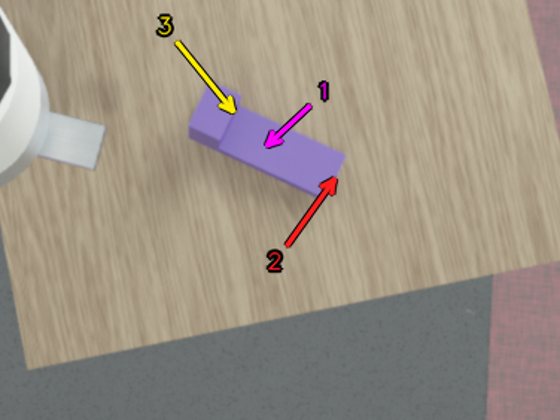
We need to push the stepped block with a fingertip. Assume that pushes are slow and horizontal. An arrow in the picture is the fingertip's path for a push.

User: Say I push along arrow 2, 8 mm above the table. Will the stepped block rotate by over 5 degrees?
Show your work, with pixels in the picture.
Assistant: The push goes from [287, 244] to [333, 180].
In the picture, it goes mostly up.
The center of mass is at [249, 136].
The push's line passes right of the center of mass.
Pushing up, right of the center of mass, turns it counterclockwise.
Answer: Yes.
